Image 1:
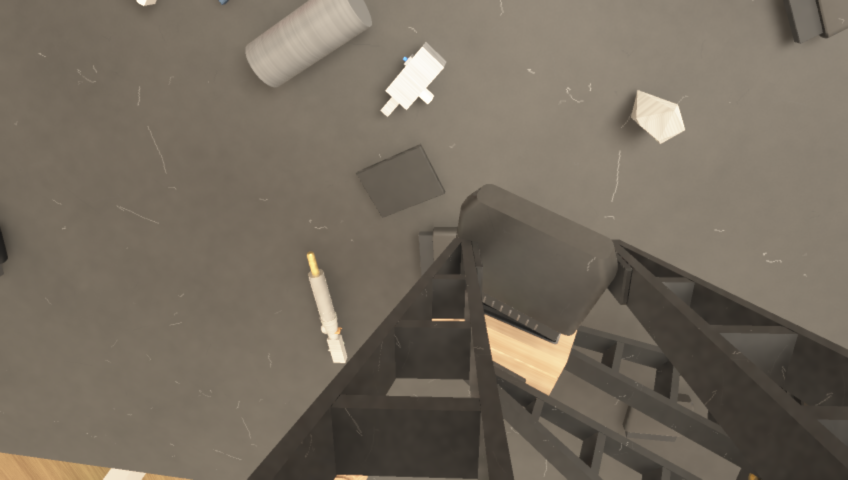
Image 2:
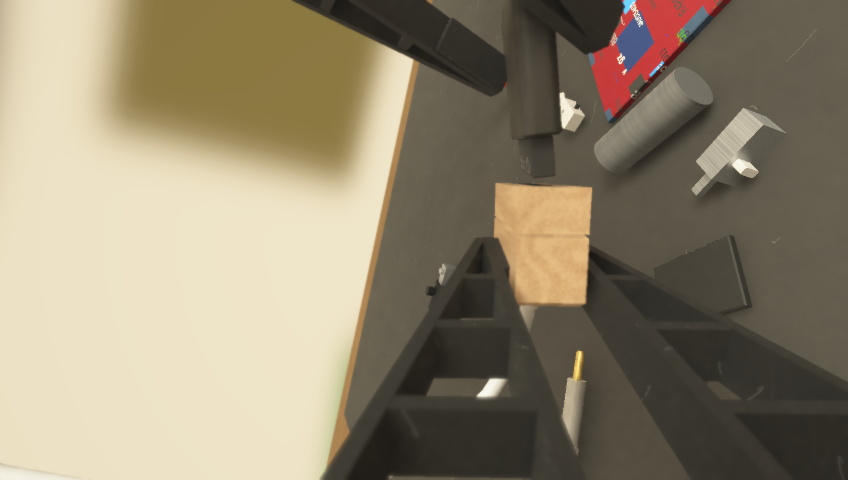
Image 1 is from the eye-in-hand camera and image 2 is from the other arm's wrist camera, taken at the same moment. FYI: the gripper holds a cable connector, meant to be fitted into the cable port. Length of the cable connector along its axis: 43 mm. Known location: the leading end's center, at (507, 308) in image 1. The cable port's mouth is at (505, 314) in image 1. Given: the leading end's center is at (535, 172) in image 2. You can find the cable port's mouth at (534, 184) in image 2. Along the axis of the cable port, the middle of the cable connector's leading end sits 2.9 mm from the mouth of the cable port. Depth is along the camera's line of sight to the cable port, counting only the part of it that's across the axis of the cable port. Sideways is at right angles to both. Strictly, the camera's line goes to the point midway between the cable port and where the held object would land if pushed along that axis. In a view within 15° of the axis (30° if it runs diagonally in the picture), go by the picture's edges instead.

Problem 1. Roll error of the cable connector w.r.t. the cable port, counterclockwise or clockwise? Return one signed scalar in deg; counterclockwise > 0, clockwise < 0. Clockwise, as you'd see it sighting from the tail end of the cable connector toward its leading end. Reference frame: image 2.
-5
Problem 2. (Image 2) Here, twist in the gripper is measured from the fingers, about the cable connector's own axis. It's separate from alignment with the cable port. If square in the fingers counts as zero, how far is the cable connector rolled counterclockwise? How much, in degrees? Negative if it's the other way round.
-30
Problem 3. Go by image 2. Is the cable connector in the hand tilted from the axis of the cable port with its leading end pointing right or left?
Right
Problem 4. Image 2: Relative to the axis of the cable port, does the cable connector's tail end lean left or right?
Left
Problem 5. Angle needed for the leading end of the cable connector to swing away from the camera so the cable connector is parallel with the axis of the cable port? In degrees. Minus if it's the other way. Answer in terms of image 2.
-5
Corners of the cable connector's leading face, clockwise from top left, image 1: (463, 277), (560, 329), (554, 341), (456, 288)
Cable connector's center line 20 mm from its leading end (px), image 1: (521, 273)
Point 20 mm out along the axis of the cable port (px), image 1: (518, 271)
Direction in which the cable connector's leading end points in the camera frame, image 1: [-0.04, 0.58, 0.81]
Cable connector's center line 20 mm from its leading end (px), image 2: (528, 84)
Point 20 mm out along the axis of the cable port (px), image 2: (538, 98)
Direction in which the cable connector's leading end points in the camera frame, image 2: [0.12, 0.97, 0.19]
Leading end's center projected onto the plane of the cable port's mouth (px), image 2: (535, 184)
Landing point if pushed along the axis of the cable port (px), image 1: (505, 314)
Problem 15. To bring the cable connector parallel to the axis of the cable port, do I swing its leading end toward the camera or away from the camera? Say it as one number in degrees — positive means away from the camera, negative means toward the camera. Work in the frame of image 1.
-8
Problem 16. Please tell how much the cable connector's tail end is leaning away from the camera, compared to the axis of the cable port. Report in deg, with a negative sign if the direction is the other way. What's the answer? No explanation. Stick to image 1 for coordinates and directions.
-8
